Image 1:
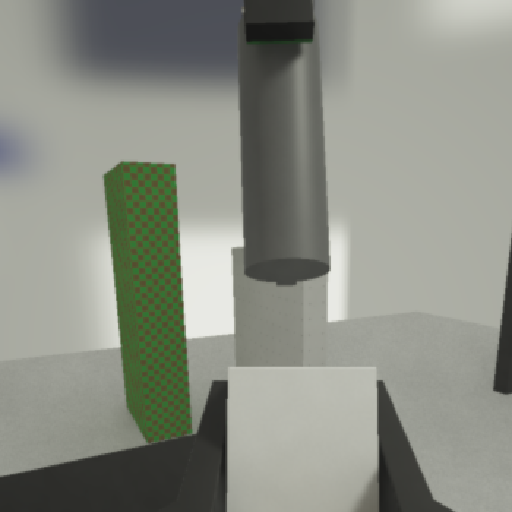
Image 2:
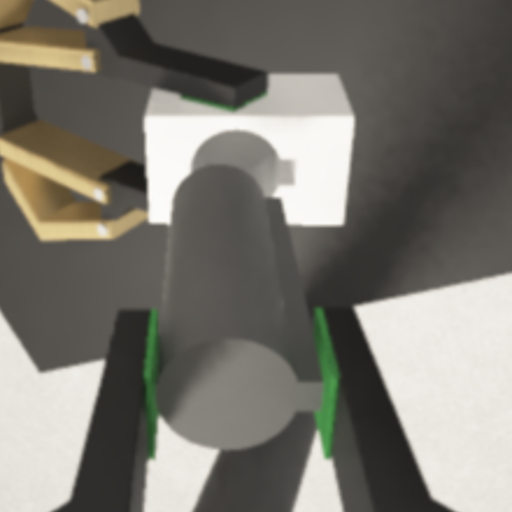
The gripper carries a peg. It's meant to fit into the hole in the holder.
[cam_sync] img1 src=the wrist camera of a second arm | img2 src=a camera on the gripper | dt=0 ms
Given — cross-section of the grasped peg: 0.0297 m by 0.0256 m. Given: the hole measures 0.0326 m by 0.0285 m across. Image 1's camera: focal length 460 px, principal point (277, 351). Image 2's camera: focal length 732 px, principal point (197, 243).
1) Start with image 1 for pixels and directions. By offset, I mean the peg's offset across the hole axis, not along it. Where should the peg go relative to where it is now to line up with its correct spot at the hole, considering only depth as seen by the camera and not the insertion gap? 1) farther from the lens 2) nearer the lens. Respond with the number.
1
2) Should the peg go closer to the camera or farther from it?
Farther
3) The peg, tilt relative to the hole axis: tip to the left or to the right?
Right
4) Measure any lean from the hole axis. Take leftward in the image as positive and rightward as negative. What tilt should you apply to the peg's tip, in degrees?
2°
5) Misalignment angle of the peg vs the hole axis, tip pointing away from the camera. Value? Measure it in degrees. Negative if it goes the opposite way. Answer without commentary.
-2
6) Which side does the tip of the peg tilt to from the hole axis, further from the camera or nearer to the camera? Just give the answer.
Nearer
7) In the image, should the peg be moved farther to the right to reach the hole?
Yes
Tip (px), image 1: (287, 271)
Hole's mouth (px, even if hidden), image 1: (297, 370)
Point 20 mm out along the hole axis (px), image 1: (297, 304)
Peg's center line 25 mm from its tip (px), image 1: (284, 190)
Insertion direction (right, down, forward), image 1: [0.00, 1.00, -0.07]
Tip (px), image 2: (218, 208)
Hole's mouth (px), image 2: (235, 172)
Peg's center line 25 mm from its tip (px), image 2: (220, 254)
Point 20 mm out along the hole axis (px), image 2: (236, 203)
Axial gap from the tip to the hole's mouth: 29 mm
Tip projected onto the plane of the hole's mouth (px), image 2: (219, 162)
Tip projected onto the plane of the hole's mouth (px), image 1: (287, 370)
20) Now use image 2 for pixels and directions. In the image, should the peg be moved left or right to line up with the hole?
Right
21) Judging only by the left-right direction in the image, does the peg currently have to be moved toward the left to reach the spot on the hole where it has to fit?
No
